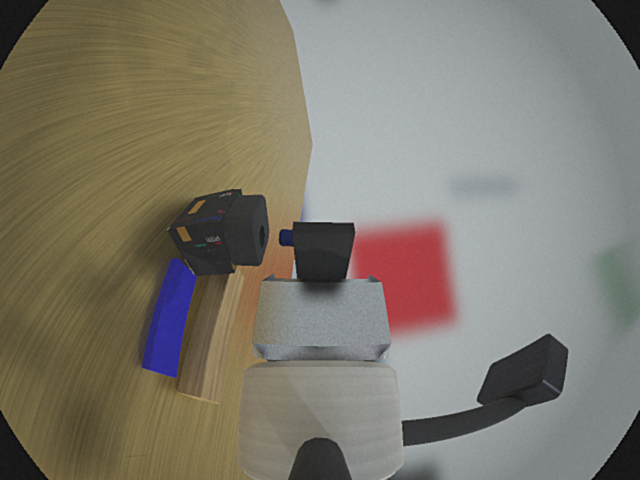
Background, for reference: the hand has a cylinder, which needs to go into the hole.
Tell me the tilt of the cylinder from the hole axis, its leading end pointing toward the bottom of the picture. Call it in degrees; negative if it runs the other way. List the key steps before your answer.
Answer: Leading end at [279, 237]
10 mm back along its center line: [294, 238]
If it were straight, that would be at [294, 237]
The difference has a component of 0.6 px toward the bottom of the picture
At about 1.46 px/mm, that's 0.6 / 1.46 = 0.4 mm
Its rear end leans asin(0.4 / 10) = 2° that way, so its leading end points toward the top of the picture
So: -2
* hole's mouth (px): [262, 236]
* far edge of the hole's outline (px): [264, 236]
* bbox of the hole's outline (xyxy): [259, 225, 264, 247]
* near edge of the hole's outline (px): [259, 236]
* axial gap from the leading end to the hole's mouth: 11.7 mm
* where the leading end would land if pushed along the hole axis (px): [263, 237]
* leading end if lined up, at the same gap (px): [278, 236]
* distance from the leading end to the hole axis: 3.1 mm
